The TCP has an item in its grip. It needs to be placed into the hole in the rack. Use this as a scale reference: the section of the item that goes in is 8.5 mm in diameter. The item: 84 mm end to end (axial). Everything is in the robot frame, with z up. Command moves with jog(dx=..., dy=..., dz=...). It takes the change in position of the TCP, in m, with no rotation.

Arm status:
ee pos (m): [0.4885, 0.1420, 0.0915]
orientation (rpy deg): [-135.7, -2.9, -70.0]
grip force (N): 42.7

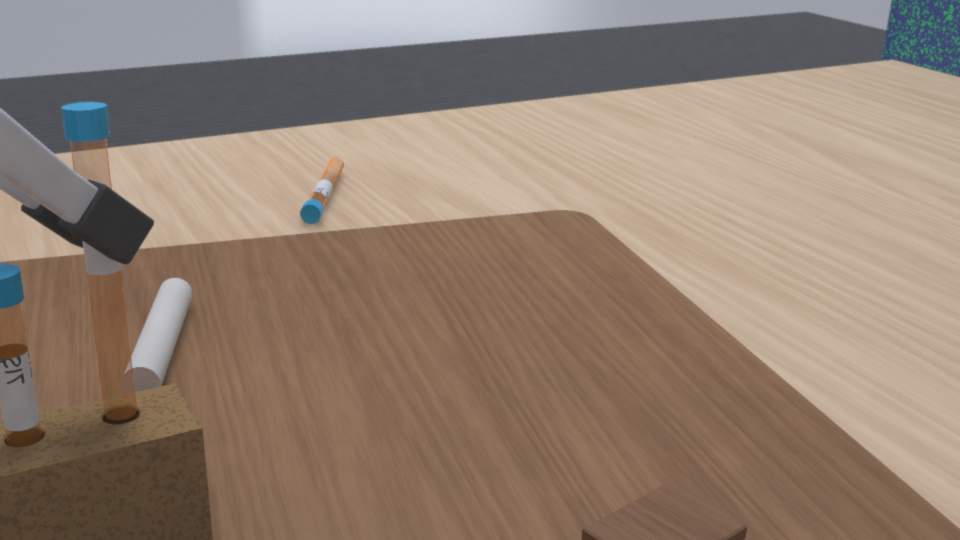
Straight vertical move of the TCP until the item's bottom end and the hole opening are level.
jog(dx=0.0000, dy=0.0000, dz=-0.0004)
